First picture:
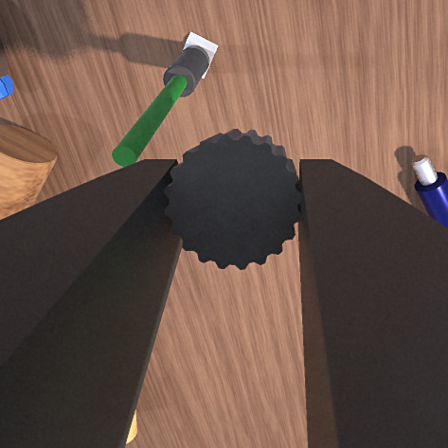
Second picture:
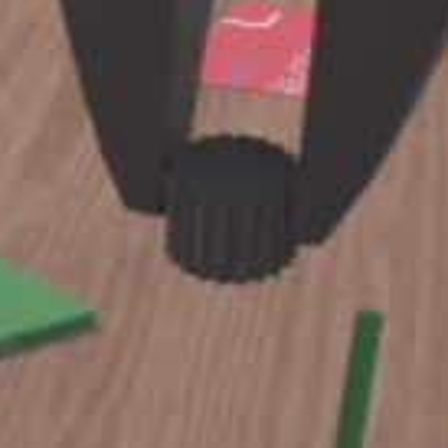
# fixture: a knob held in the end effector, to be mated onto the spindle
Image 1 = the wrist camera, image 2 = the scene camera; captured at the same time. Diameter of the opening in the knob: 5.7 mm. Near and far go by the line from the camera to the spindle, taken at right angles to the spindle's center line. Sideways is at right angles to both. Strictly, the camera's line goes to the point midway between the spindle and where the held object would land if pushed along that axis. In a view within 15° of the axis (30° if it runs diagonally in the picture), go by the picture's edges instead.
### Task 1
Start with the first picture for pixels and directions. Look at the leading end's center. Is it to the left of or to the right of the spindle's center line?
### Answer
Right
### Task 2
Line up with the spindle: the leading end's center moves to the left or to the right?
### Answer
Left
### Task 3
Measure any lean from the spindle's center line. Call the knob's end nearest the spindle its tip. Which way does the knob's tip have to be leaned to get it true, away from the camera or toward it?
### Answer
Toward
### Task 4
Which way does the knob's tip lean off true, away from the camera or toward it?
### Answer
Away
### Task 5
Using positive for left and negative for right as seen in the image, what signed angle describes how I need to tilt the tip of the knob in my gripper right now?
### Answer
9°
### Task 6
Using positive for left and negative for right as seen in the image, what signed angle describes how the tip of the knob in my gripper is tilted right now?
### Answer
-9°
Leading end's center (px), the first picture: (242, 183)
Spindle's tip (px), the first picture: (124, 156)
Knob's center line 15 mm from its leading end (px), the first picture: (235, 200)
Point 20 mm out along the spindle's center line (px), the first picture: (85, 209)
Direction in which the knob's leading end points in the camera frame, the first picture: [-0.02, -0.17, 0.99]
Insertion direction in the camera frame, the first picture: [0.00, -0.52, 0.86]
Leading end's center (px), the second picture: (231, 247)
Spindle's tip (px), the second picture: (369, 313)
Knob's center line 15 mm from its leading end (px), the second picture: (234, 181)
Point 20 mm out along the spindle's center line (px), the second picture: (386, 210)
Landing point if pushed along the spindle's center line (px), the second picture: (226, 281)
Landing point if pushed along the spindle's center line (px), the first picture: (245, 168)
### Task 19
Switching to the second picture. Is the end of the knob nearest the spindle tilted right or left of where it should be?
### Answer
right
